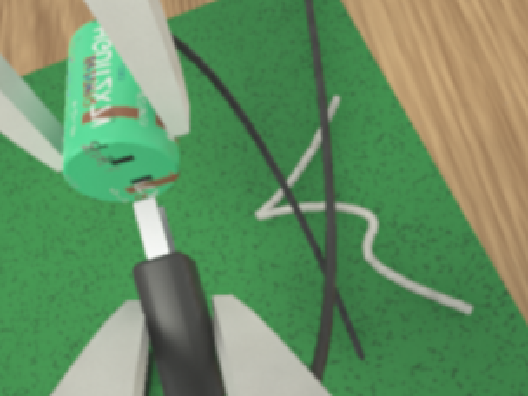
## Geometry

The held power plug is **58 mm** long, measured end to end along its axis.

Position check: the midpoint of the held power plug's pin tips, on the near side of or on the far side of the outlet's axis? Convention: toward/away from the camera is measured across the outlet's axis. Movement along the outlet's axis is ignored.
near side
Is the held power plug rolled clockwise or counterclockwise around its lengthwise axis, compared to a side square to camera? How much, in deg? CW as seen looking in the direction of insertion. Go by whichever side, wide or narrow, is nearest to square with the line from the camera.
counterclockwise, 10°
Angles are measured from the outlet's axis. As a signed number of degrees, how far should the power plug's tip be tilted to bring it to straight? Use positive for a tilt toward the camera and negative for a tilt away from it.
-13°
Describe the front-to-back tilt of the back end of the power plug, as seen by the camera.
Leaning away from the camera
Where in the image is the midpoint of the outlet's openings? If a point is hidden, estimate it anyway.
(132, 170)
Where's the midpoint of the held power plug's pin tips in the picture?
(149, 204)
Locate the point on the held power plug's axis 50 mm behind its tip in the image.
(194, 371)
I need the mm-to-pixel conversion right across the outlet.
3.2
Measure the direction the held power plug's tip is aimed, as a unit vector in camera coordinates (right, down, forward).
[-0.27, -0.94, 0.21]
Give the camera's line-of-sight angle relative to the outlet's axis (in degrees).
57°
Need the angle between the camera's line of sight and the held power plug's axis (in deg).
75°
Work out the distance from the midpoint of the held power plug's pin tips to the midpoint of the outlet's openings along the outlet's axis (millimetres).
13.1 mm
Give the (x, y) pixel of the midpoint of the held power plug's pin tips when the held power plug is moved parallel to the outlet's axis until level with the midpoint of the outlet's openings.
(147, 167)
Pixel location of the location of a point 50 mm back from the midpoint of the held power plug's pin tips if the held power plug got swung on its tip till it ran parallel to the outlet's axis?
(154, 375)
